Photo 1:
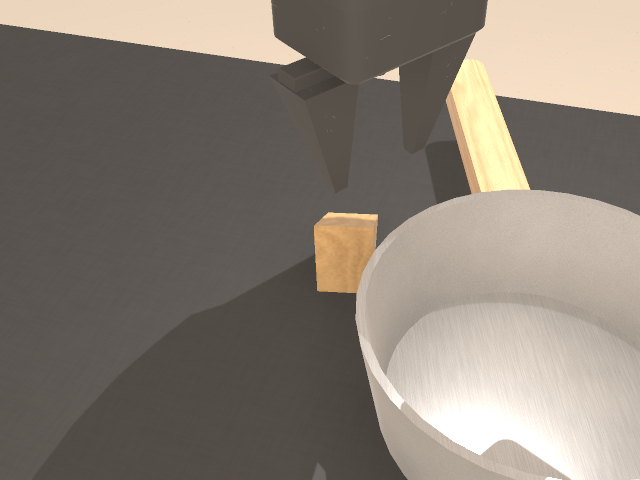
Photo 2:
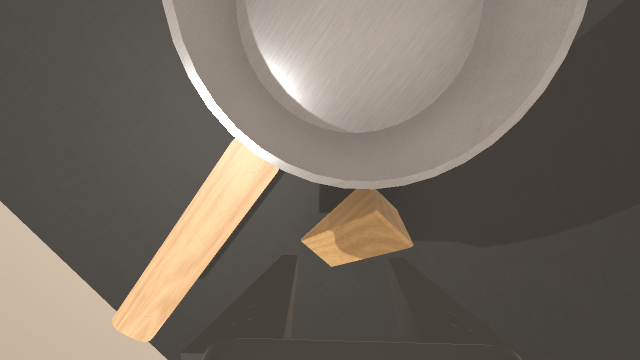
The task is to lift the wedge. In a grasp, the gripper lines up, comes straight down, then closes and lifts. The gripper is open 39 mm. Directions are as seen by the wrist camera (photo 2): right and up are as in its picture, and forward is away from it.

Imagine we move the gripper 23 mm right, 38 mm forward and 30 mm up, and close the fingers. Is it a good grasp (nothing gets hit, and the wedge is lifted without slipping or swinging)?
No

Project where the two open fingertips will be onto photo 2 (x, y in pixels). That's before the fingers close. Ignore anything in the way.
(344, 189) and (415, 191)

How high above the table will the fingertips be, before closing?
12 mm
